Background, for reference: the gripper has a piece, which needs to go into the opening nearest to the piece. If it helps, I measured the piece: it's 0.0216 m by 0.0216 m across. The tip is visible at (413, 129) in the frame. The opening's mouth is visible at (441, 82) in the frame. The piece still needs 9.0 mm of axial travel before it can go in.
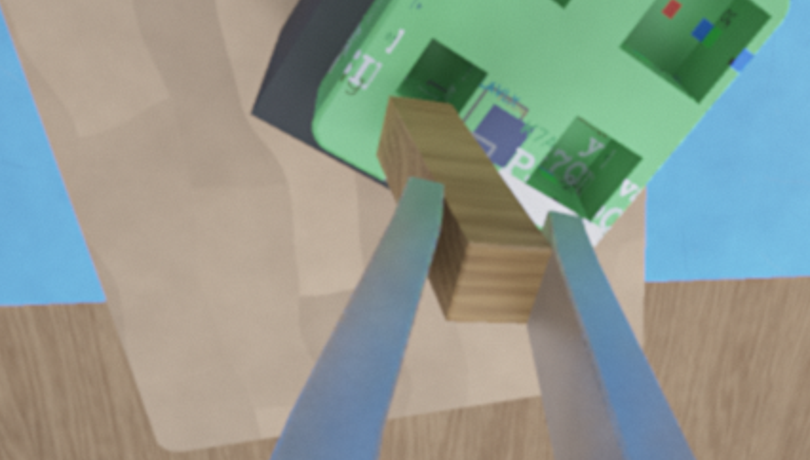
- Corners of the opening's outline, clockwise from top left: (432, 37), (489, 73), (450, 126), (394, 92)
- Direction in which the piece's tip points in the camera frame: [-0.32, -0.43, 0.85]
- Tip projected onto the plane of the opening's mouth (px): (412, 118)
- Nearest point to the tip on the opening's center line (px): (444, 92)
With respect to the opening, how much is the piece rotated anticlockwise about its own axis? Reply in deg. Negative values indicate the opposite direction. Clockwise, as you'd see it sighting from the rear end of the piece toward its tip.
20
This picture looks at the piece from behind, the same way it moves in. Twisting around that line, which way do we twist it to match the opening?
Clockwise.
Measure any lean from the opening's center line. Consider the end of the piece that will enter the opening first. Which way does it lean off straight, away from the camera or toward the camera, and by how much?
Toward the camera, 2°
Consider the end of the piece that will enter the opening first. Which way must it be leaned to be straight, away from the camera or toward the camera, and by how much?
Away from the camera, 2°
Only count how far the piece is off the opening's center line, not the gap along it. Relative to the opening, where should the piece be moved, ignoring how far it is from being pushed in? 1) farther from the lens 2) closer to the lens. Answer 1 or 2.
2
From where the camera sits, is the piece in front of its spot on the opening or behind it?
behind
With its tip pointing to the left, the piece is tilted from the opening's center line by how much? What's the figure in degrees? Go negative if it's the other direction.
10
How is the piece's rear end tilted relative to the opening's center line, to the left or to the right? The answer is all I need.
Right
